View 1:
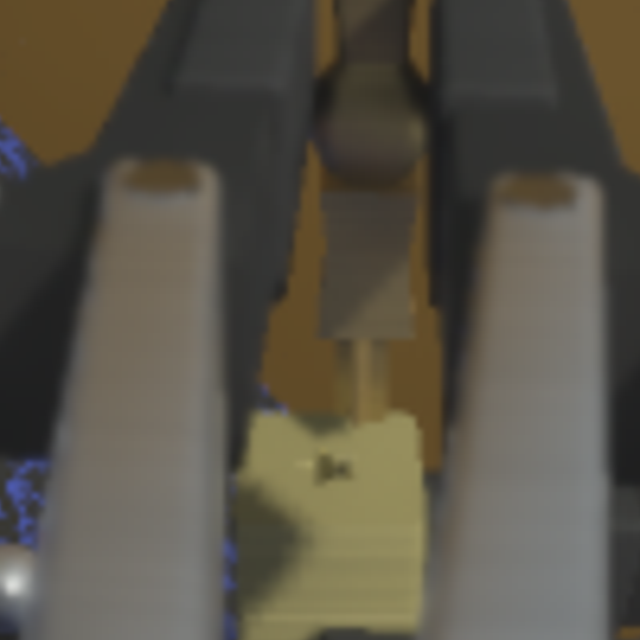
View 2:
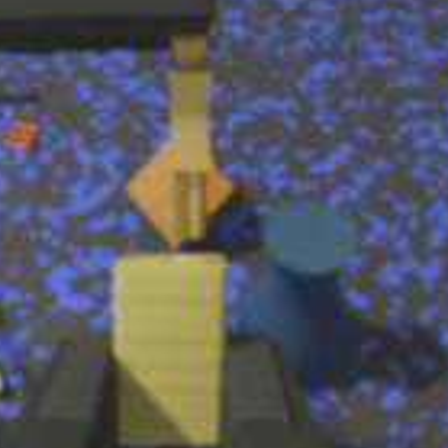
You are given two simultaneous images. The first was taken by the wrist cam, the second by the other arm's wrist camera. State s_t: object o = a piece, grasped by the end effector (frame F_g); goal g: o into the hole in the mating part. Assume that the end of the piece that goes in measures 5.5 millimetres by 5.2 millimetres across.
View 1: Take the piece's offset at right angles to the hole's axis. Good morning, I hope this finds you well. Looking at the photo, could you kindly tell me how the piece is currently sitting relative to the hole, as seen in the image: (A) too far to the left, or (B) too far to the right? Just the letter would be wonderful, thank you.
B
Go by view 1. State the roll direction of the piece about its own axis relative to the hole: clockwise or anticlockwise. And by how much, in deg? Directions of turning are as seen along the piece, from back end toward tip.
Can't tell exactly from this view: probably between 8 deg clockwise and 21 deg anticlockwise. A closer look or another angle would help.
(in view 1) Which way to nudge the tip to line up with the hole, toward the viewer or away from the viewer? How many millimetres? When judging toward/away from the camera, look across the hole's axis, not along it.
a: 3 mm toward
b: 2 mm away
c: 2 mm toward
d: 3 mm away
a
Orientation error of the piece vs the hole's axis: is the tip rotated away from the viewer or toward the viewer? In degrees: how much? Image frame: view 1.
1 deg away
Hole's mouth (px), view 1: [327, 466]
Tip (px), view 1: [362, 414]
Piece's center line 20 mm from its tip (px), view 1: [367, 247]
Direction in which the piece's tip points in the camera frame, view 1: [-0.03, 0.93, 0.36]
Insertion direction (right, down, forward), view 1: [-0.03, 0.94, 0.35]
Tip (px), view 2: [190, 237]
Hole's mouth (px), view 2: [171, 260]
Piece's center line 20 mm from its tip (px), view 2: [190, 122]
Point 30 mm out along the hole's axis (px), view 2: [173, 91]
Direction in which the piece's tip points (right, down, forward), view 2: [0.00, 0.97, 0.25]
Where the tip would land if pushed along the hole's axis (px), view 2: [189, 263]
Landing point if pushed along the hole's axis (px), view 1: [361, 448]
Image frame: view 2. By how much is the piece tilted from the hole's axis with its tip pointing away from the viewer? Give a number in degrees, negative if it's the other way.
0
